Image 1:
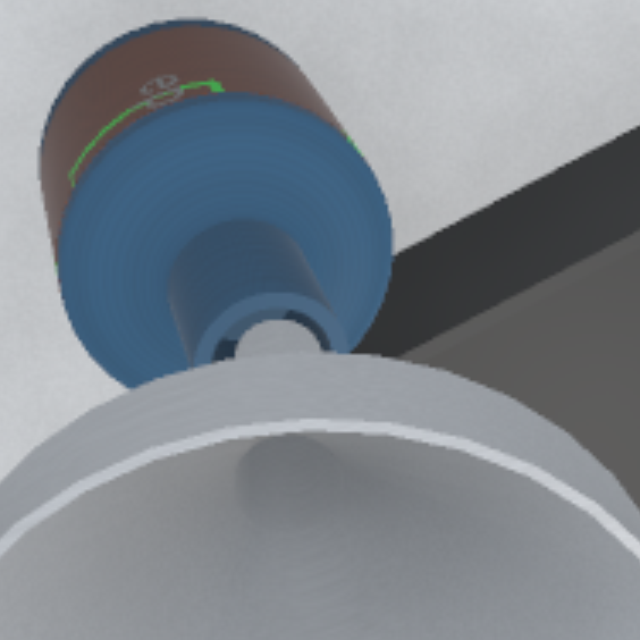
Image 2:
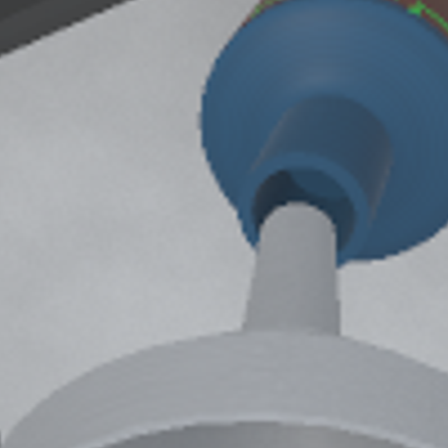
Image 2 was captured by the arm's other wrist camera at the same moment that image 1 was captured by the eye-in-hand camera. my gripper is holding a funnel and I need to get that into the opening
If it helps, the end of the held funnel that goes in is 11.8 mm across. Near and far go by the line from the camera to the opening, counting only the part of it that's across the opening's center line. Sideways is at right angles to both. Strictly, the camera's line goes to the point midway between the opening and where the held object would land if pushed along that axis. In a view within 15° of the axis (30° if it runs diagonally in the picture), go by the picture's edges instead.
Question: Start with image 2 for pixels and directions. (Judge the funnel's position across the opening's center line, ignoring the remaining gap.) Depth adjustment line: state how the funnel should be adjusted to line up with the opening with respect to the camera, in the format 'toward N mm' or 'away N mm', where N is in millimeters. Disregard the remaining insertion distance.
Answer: toward 1.7 mm
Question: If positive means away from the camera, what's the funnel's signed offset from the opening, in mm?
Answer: +1.7 mm
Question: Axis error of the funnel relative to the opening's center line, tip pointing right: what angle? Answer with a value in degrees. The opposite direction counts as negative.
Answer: -10.1
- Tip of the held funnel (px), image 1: (278, 359)
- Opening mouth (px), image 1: (272, 364)
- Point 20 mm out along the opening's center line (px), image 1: (311, 456)
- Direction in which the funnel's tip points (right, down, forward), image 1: [-0.05, -0.41, 0.91]
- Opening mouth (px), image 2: (303, 215)
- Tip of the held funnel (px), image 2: (297, 236)
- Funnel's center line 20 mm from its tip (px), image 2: (292, 325)
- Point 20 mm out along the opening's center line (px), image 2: (269, 290)
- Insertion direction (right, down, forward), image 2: [0.21, -0.47, 0.85]
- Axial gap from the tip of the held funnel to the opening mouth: 2.5 mm
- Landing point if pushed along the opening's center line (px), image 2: (301, 227)
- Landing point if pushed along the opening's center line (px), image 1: (273, 349)
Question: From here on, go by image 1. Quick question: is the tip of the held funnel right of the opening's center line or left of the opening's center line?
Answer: Right
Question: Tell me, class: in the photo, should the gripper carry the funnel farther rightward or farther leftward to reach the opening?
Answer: It should carry it farther leftward.
